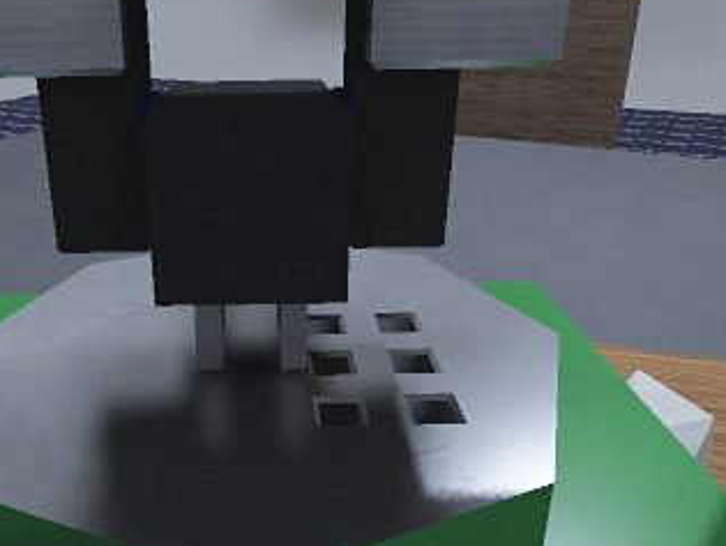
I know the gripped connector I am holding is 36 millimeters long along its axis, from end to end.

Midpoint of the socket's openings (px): (372, 361)
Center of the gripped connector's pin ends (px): (251, 325)
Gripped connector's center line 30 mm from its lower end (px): (248, 140)
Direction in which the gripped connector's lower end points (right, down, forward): [0.02, 0.93, 0.37]
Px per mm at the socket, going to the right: 7.0
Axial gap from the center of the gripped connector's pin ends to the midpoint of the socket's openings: 0.001 m
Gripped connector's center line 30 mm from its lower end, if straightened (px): (244, 141)
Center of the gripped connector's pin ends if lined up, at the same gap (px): (372, 358)
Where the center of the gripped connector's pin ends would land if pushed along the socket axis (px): (251, 329)

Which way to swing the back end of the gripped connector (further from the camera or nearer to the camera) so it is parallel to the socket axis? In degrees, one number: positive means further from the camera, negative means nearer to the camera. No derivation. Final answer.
-1.2

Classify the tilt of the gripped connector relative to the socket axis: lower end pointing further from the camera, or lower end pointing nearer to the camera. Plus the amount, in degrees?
Nearer, 1.2 deg

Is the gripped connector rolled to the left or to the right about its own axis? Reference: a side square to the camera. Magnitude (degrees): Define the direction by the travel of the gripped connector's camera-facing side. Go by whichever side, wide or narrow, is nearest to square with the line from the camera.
0.0 deg

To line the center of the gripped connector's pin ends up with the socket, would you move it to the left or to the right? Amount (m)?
Right, 0.018 m

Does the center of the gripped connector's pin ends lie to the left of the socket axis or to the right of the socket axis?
Left

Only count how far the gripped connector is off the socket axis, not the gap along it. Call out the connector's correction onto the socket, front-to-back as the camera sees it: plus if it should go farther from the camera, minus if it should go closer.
-10 mm

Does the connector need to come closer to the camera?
Yes.
